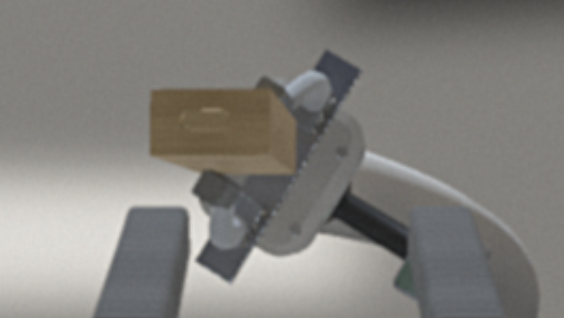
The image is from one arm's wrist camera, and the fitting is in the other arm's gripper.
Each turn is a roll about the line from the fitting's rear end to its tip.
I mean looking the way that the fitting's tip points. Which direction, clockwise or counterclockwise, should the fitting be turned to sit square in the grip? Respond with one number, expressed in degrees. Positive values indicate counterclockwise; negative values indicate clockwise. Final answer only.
32
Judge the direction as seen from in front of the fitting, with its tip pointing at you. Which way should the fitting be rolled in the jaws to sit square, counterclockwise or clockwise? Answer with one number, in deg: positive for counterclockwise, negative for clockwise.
-32
